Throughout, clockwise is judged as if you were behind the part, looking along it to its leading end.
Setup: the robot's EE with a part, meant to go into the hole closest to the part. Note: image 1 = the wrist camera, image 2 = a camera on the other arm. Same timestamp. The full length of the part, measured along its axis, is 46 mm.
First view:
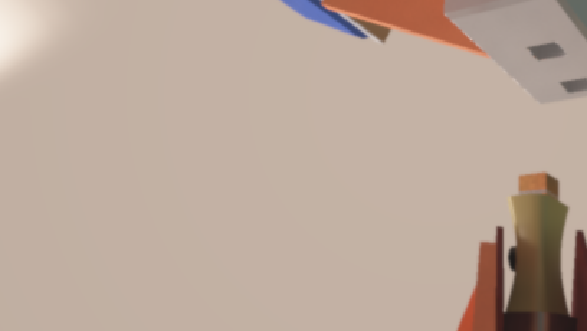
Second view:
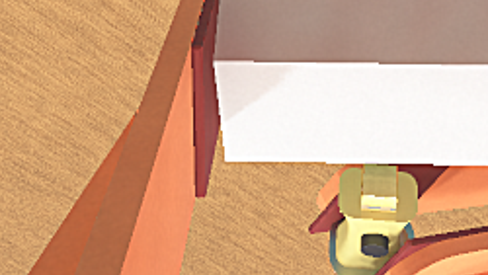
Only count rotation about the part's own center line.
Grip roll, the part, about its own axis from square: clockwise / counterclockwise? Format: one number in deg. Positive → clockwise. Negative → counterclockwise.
-31
